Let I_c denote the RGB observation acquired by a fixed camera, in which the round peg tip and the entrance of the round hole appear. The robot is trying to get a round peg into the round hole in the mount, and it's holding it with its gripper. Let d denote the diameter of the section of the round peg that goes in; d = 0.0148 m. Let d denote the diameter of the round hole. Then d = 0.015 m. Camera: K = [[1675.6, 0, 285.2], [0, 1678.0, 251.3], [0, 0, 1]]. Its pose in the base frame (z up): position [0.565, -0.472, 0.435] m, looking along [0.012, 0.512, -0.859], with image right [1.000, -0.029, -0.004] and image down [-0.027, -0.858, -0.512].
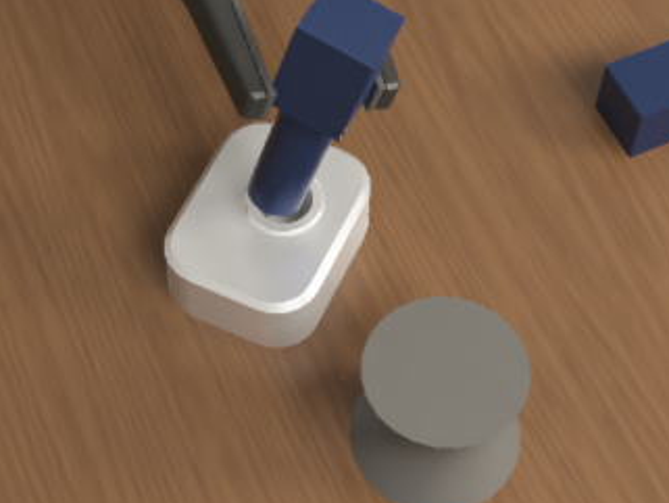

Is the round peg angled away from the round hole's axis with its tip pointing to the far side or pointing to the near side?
Near side
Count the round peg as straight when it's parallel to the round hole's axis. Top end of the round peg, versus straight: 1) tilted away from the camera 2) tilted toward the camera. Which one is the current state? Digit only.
1
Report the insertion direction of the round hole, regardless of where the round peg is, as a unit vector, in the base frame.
[0.00, 0.00, -1.00]
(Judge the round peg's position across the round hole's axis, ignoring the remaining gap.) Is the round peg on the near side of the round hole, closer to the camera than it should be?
Yes
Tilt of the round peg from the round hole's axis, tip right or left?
Left
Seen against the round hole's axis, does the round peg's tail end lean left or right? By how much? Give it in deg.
Right, 16 deg
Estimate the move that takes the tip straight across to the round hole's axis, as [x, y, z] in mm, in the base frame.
[3.1, 5.0, 0.0]
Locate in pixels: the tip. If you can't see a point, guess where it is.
(273, 197)
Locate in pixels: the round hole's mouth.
(284, 199)
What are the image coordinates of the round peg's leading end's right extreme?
(293, 201)
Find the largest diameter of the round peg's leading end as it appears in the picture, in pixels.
42 px
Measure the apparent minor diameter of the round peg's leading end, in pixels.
32 px
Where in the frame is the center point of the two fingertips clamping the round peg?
(322, 104)
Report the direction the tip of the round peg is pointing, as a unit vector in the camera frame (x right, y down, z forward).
[-0.27, 0.57, 0.77]
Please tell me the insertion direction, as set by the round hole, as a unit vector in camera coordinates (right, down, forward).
[0.00, 0.51, 0.86]
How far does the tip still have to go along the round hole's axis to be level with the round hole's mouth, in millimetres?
8.5 mm
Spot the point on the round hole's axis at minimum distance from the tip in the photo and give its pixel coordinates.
(284, 181)
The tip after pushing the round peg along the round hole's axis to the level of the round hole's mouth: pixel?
(273, 215)
